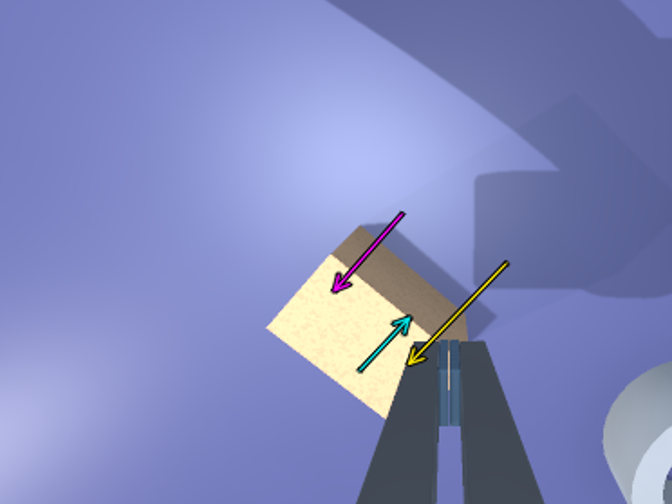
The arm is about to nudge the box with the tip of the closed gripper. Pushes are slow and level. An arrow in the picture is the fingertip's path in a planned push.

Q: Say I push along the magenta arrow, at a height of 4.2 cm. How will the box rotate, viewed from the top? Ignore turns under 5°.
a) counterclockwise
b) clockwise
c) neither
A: a
